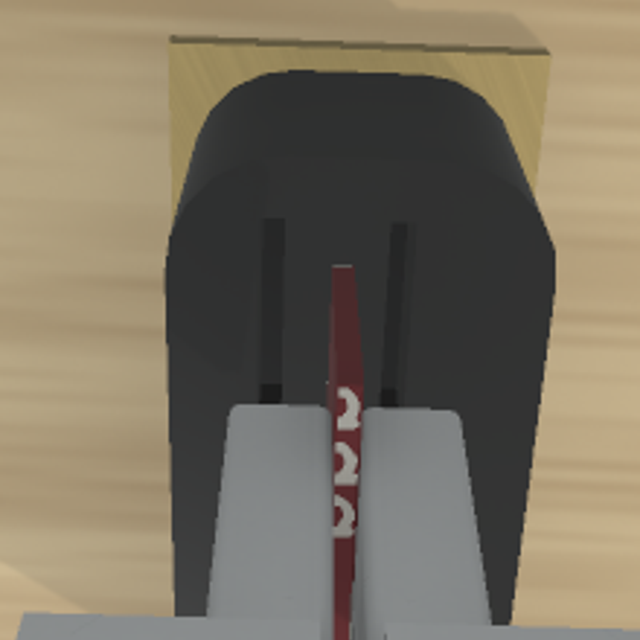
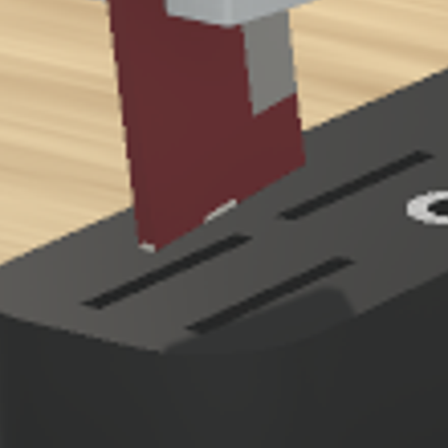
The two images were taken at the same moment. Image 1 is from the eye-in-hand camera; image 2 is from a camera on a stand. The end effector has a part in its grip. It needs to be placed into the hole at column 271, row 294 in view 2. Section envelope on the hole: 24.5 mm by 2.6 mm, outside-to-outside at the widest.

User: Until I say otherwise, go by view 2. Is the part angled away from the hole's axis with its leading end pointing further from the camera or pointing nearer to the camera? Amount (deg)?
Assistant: Further, 3.9°
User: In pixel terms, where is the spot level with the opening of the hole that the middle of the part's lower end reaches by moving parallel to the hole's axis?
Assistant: x=227, y=276
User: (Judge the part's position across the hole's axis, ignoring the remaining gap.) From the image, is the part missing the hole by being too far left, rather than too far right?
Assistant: Yes
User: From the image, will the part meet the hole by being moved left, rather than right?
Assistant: No
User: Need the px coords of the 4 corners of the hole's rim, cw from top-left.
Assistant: x=182, y=329, x=337, y=256, x=357, y=261, x=203, y=334
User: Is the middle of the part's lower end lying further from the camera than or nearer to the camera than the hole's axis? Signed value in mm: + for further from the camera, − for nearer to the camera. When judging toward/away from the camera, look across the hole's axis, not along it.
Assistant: 6.0
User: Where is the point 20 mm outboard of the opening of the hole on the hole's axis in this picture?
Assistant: x=260, y=104
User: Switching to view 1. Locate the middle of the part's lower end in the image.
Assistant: x=338, y=382
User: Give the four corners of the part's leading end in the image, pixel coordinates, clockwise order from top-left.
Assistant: x=332, y=264, x=354, y=265, x=343, y=490, x=323, y=490
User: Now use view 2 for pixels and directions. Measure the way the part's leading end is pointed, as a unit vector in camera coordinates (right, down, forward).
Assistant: [0.05, 0.88, 0.47]
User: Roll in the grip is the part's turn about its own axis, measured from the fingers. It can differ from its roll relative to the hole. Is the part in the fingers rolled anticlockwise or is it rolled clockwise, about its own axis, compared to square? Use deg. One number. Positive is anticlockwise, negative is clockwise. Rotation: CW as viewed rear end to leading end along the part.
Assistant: 0.0
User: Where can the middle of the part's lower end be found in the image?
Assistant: x=223, y=206
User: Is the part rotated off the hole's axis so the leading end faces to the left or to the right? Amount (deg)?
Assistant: Right, 3.3°
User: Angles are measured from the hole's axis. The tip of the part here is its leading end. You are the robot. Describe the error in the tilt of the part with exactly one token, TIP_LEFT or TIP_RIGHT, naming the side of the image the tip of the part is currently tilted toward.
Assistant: TIP_RIGHT
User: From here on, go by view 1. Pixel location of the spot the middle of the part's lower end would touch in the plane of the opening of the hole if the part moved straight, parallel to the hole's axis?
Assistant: x=337, y=351
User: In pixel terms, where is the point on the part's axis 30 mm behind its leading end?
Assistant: x=343, y=516
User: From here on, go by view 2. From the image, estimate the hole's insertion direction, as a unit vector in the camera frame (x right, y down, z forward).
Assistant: [0.00, 0.92, 0.40]
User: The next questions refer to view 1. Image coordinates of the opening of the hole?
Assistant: x=270, y=332
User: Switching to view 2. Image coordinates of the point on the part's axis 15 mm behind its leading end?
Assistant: x=206, y=67
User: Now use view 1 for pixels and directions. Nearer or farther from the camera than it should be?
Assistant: farther
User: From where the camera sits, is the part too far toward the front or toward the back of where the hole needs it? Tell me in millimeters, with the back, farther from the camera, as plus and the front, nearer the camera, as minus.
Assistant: +1.9 mm
